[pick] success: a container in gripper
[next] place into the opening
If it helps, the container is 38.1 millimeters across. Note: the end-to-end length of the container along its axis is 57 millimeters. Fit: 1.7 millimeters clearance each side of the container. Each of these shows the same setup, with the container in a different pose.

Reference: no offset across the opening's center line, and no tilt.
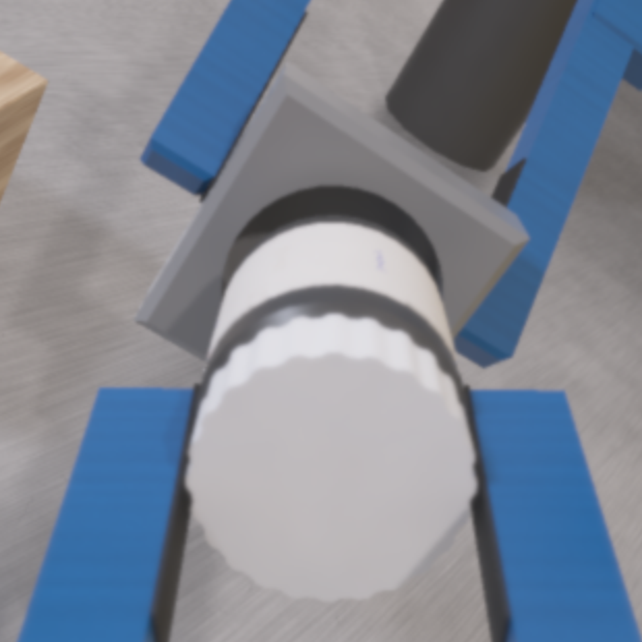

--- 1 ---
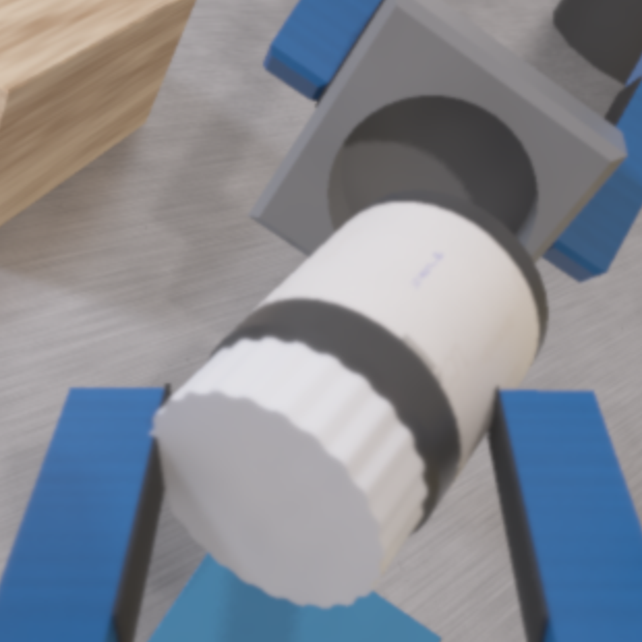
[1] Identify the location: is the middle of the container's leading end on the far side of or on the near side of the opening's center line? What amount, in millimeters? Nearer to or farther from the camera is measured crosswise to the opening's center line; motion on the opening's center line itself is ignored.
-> Far side, 1.8 mm
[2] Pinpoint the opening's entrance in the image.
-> [430, 201]

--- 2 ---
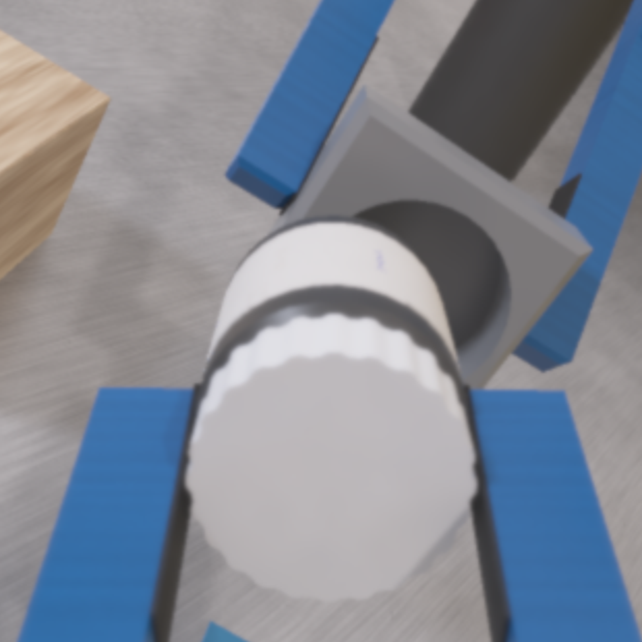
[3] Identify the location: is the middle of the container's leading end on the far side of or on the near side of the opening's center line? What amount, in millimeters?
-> Near side, 6.8 mm
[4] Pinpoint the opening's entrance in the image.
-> [406, 302]

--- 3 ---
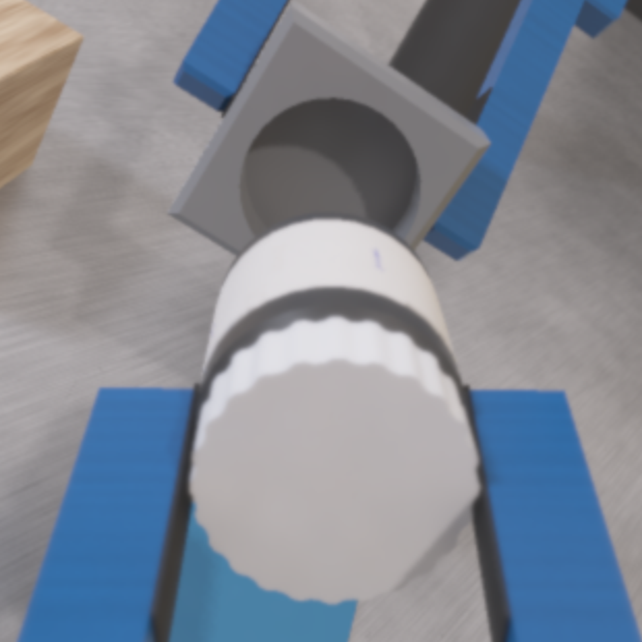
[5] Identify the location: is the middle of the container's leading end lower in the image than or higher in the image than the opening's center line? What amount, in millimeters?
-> Lower, 6.2 mm
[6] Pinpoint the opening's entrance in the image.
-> [330, 190]

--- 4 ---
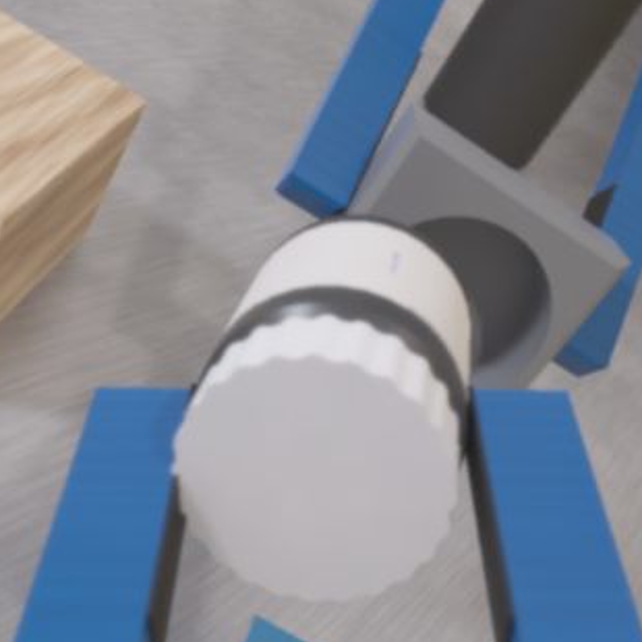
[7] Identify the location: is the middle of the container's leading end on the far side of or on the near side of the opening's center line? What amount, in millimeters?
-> Near side, 14.7 mm
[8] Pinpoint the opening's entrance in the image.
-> [451, 313]

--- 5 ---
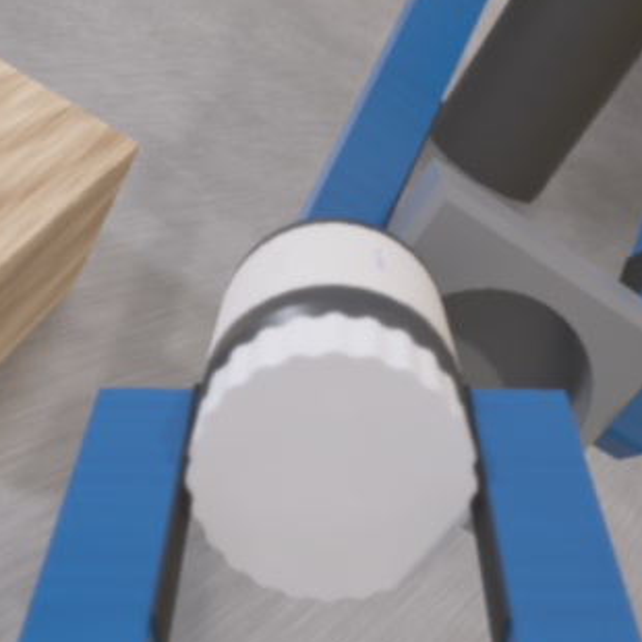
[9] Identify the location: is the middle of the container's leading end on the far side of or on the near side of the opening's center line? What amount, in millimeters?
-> Near side, 19.6 mm
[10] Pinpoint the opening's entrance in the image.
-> [478, 395]

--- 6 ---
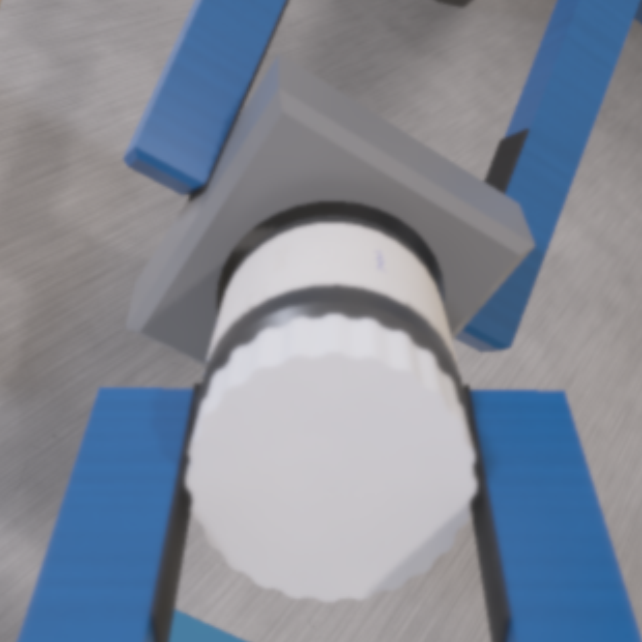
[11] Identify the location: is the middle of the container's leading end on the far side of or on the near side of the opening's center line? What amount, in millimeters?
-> Near side, 0.9 mm
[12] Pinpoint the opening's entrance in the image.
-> [331, 304]

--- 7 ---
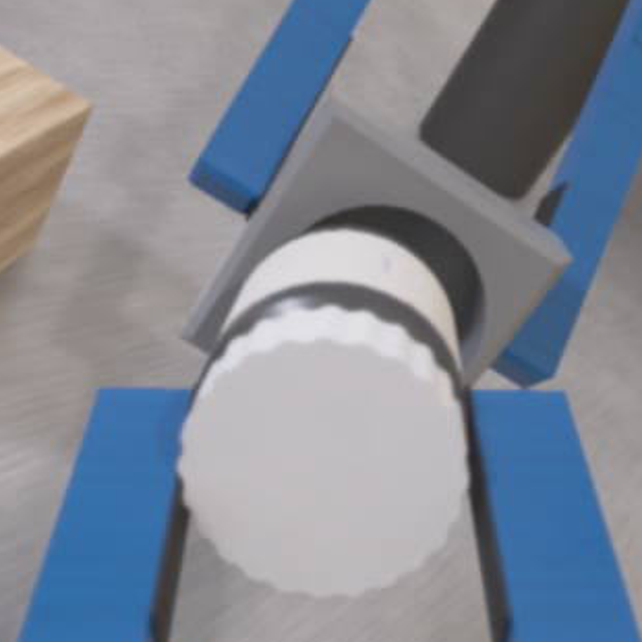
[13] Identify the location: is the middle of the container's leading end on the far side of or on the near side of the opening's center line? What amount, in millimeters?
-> Near side, 1.3 mm
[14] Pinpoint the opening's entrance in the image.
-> [375, 313]
